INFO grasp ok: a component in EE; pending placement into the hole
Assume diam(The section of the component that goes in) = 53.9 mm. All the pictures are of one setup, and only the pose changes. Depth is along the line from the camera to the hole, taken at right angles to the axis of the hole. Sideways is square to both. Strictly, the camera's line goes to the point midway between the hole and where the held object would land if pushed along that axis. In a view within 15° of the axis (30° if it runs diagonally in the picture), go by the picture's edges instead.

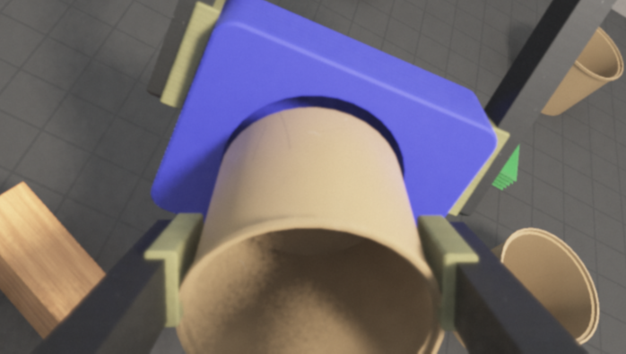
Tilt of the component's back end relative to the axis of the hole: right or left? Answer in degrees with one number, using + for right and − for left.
0
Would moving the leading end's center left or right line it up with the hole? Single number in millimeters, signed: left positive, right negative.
-1
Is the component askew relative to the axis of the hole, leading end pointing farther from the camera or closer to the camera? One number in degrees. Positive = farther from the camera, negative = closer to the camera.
0
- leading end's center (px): (309, 187)
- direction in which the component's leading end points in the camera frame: [0.03, -0.52, 0.85]

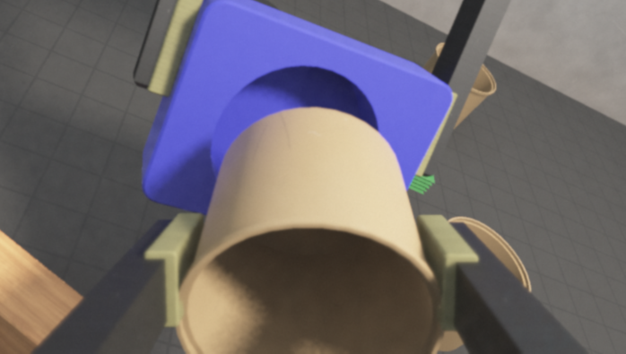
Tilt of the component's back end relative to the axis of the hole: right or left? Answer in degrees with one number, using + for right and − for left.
-16
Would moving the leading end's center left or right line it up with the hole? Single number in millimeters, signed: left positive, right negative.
-2
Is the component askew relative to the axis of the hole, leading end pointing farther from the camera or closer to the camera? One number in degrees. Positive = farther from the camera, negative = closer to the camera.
-1
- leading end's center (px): (309, 187)
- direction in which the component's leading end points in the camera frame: [0.03, -0.52, 0.85]

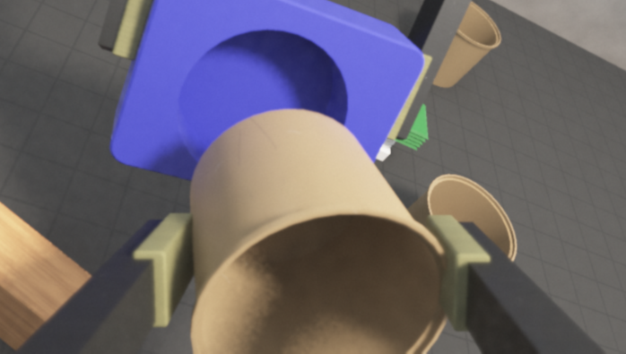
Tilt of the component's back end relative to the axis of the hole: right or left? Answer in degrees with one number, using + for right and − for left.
1
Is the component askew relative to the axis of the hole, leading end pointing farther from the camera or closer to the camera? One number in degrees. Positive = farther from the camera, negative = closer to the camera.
-1
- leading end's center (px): (281, 191)
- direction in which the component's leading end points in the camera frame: [-0.20, -0.47, 0.86]
